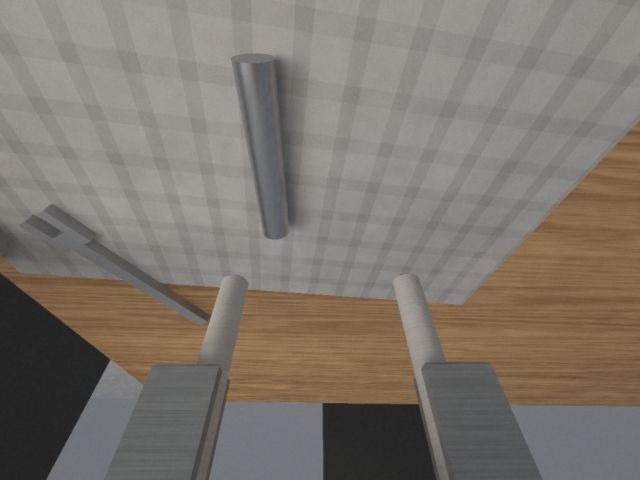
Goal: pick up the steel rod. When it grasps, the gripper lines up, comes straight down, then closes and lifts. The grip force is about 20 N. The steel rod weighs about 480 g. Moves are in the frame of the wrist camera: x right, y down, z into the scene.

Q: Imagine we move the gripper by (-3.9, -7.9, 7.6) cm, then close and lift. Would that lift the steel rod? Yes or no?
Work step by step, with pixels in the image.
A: Open fingertips: (223, 153) and (309, 152)
Their height above the table: 1.1 cm
Way in: clear.
The fingers overlap it by 1.4 cm from their tips.
Width at the pads: 2.3 cm
Once gripped, the pads press on it about 5° from head-on.
Weight: about 480 g
Center of mass: (267, 164), 0.8 cm horizontally from the middle of where it's gripped
The pads can hold that.
Answer: Yes

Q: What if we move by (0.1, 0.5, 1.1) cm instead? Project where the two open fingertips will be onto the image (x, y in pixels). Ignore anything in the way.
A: (258, 286) and (388, 285)

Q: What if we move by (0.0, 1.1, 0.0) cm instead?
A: (249, 303) and (392, 302)

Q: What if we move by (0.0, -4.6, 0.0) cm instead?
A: (249, 173) and (392, 171)

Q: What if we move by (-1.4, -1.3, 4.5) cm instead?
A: (245, 246) and (348, 245)

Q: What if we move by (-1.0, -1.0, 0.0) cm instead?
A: (225, 256) and (368, 255)

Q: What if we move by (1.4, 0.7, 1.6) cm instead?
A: (285, 289) and (411, 288)

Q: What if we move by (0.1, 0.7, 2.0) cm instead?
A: (260, 286) and (382, 285)

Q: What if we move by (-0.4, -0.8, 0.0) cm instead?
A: (240, 261) and (383, 259)
